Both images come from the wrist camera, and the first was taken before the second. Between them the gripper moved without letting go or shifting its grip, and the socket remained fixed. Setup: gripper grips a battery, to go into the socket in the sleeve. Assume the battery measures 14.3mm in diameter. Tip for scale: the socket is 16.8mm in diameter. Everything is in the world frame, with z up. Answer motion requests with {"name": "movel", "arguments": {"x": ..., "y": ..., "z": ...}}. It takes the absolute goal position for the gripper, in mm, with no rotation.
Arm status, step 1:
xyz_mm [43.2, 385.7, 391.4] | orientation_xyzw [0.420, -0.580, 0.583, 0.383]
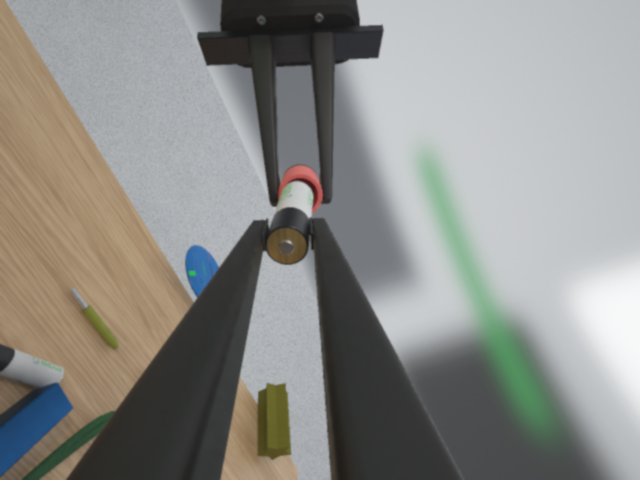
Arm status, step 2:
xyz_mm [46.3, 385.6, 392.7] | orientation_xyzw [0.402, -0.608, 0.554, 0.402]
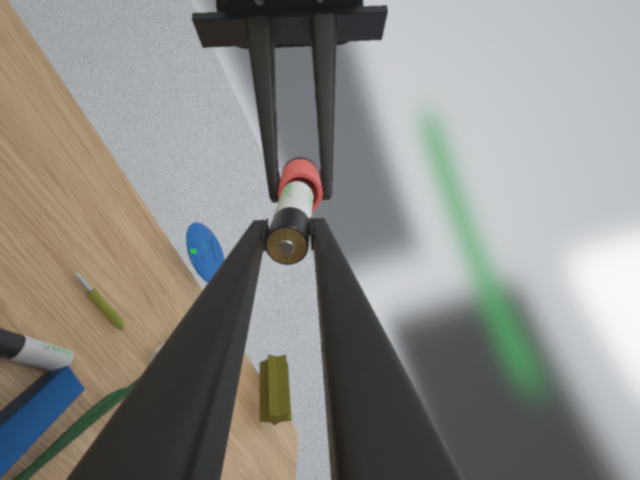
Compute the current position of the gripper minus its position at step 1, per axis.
[3.1, -0.1, 1.3]
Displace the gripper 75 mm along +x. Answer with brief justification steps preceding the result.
Now at [46.3, 385.6, 392.7]
Move by [75.0, 0.0, 0.0]
x: 46.3 + 75.0 = 121.3
y: 385.6 + 0.0 = 385.6
z: 392.7 + 0.0 = 392.7
=> {"name": "movel", "arguments": {"x": 121.3, "y": 385.6, "z": 392.7}}
